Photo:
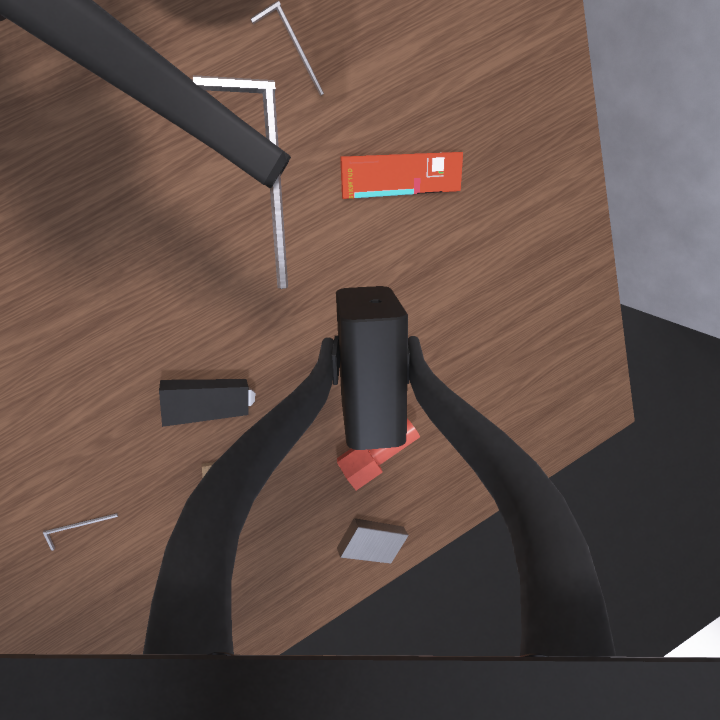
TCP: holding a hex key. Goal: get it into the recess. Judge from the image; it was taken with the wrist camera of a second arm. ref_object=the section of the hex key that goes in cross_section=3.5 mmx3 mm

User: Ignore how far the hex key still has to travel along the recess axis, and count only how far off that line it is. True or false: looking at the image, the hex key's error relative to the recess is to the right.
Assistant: False

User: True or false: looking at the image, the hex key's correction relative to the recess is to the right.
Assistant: True

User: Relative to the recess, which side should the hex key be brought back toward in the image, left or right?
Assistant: Right

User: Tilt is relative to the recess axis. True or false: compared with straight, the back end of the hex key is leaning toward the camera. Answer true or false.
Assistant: false

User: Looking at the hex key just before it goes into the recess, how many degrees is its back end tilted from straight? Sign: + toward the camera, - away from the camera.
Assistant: -4.9°

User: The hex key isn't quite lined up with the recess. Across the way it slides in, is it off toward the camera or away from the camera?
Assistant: away

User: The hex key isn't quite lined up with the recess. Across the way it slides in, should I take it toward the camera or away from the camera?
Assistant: toward
